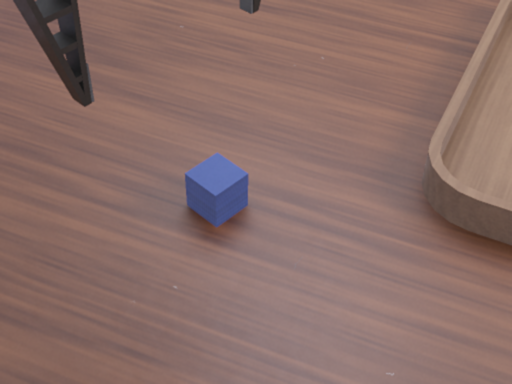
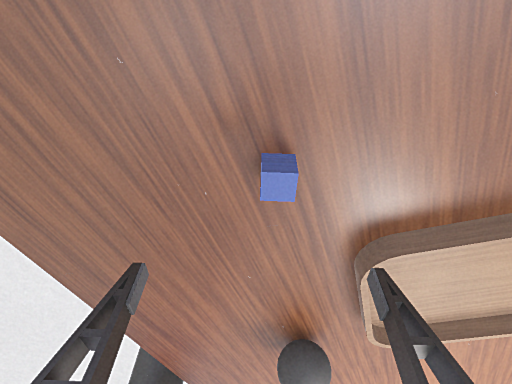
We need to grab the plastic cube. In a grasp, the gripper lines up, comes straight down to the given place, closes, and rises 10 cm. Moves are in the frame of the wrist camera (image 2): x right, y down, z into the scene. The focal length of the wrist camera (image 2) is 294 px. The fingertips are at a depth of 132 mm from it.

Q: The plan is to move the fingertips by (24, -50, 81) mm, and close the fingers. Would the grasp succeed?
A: Yes.

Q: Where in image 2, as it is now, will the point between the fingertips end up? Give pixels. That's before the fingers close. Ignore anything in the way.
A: (290, 171)

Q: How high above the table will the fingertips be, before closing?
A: 9 mm

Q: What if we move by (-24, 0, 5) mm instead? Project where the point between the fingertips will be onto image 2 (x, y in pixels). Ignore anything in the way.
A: (206, 267)

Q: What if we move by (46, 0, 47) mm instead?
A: (332, 250)

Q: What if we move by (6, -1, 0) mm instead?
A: (271, 268)

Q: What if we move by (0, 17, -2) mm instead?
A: (257, 310)
